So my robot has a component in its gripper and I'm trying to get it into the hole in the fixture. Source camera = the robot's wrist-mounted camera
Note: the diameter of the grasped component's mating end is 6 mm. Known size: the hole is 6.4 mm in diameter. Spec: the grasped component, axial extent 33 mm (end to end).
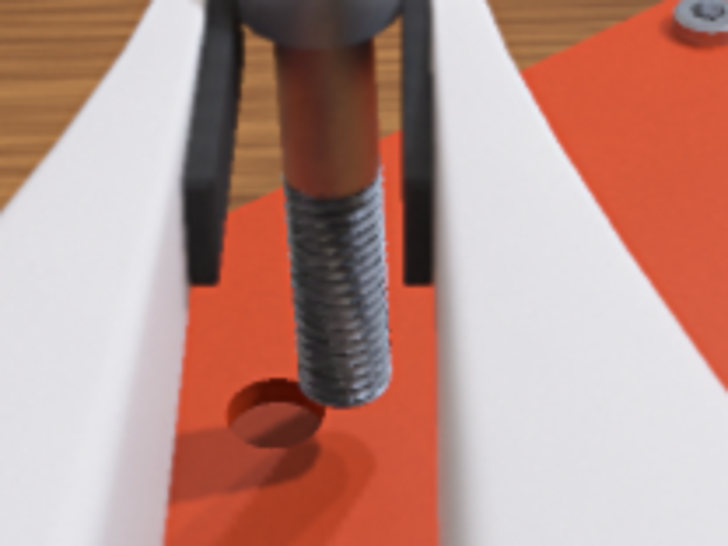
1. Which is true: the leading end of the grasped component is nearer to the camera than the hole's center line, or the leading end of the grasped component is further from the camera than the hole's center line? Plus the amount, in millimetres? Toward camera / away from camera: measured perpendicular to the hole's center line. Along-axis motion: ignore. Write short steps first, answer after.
Tip at (345,379), hole at (275,412)
Gap along the axis ≈ 4.8 mm
Pushed straight in, it lands at (346,435)
Its miss has a component of 25.9 px nearer to the camera
Scale that way ≈ 11.13 px/mm
Offset = 25.9 / 11.13 = 2.3 mm
Final answer: 2.3 mm nearer

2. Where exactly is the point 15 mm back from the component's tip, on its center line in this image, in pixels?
(332,185)

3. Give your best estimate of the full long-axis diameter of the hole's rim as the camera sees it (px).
99

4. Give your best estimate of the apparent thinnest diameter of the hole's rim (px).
70

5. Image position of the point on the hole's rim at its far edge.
(275,378)

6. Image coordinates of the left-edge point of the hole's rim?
(225,414)

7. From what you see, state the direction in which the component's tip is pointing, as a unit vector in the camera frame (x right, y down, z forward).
[0.04, 0.88, 0.48]

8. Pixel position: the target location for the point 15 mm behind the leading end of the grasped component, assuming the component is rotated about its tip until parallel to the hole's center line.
(341,187)
